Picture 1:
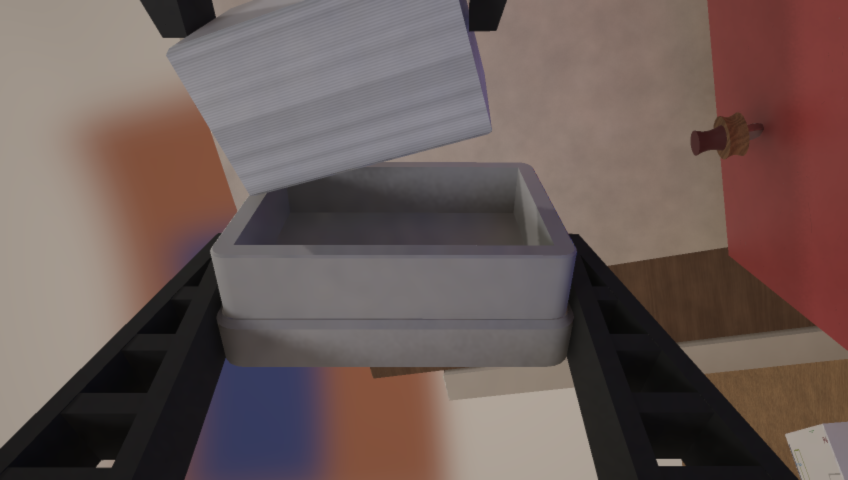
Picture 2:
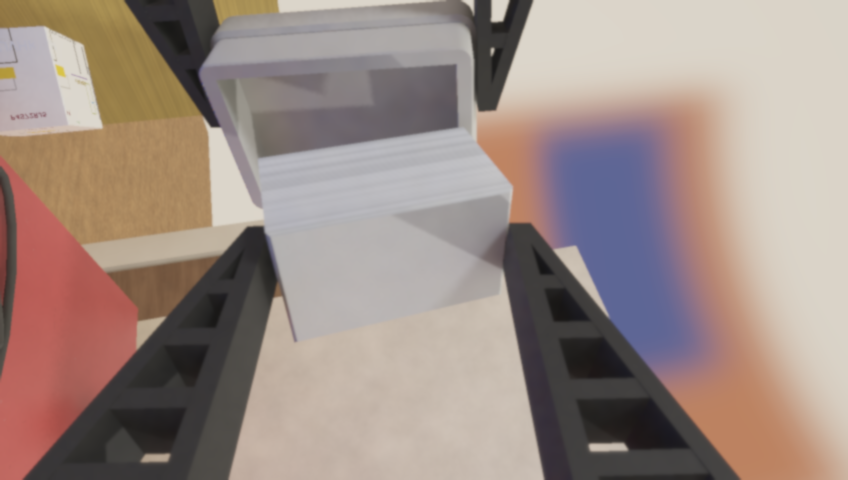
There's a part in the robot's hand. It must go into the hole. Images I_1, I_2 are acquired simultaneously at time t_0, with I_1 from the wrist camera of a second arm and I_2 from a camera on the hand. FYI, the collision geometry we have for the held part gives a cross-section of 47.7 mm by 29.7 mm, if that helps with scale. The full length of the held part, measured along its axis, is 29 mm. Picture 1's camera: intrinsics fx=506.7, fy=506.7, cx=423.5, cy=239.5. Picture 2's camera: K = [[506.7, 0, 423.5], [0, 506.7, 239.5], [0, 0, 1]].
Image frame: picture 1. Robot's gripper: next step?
Tilt the part's tail end 18° right and 5° to the far side, pivoting on its leading end. Roll it 5° counterclockwise, as seen from its tail end. Move the part 4.2 mm right and 9.1 mm to the near side. Then slide it straight in.

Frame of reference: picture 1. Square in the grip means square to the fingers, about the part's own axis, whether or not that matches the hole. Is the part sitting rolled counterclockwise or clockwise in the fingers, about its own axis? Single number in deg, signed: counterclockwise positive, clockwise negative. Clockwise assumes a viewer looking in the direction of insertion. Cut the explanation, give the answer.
1

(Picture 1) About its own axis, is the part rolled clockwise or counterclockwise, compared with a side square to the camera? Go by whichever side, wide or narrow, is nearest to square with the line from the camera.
Clockwise
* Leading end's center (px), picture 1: (375, 133)
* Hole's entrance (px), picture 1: (398, 199)
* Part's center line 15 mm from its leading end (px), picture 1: (347, 63)
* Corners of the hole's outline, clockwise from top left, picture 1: (283, 166), (518, 167), (554, 245), (233, 244)
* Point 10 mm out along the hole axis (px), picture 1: (397, 152)
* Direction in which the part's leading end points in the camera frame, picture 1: [0.30, 0.77, 0.56]
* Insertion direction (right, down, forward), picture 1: [-0.01, 0.87, 0.49]
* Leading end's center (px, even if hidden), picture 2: (369, 194)
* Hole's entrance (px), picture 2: (349, 140)
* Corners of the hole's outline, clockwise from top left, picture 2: (215, 79), (456, 64), (460, 190), (264, 200)
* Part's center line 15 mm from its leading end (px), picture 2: (384, 229)
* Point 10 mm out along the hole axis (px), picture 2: (344, 164)
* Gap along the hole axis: 10.9 mm
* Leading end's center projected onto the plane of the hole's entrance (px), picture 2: (373, 167)
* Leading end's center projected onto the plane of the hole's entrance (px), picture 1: (377, 182)

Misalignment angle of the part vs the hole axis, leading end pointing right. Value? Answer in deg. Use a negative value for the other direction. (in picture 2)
-15
